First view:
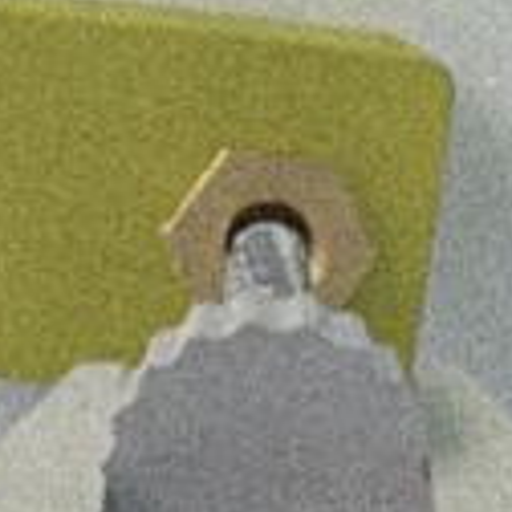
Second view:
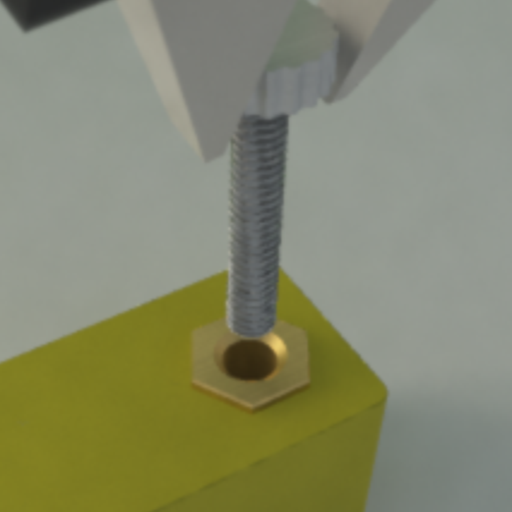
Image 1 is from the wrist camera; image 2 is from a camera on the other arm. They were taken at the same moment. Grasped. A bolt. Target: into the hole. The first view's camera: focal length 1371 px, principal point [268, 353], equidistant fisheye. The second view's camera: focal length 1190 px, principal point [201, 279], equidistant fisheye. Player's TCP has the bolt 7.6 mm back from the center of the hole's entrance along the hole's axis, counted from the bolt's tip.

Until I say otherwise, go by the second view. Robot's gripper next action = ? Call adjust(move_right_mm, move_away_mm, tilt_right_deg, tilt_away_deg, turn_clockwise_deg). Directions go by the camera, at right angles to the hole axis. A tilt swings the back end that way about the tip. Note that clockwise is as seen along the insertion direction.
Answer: adjust(0.1, -0.2, 0, 0, 0)
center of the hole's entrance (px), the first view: [269, 247]
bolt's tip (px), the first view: [269, 262]
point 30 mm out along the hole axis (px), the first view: [269, 328]
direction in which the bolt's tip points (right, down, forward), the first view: [0.00, -0.29, 0.96]
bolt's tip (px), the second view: [251, 322]
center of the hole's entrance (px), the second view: [250, 354]
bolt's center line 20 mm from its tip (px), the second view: [255, 230]
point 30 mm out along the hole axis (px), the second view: [257, 218]
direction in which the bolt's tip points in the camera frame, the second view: [0.00, 0.70, 0.71]
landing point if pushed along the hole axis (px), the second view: [249, 353]
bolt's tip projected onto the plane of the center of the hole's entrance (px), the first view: [269, 245]
